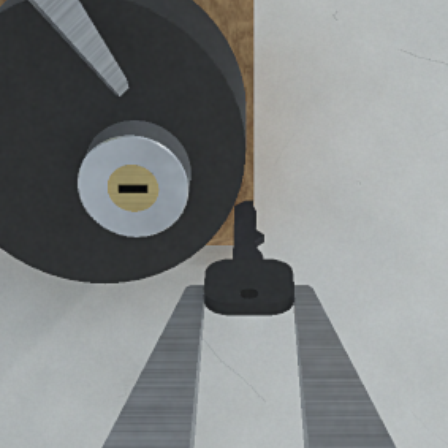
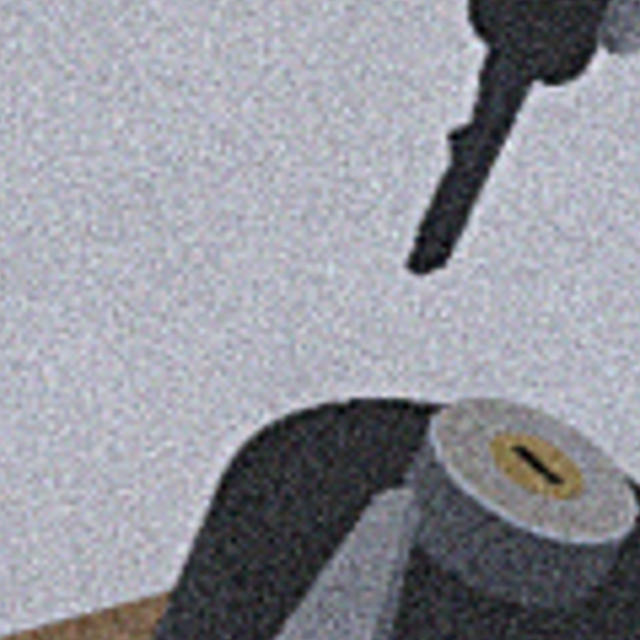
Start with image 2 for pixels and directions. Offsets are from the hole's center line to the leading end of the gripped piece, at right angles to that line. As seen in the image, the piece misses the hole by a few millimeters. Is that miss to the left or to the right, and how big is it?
To the left, 24.8 mm
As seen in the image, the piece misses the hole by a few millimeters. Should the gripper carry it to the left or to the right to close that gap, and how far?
To the right, 24.8 mm
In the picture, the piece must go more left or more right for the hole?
More right
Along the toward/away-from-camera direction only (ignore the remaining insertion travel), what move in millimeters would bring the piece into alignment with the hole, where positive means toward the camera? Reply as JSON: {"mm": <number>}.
{"mm": 16.0}
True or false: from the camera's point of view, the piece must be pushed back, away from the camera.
False
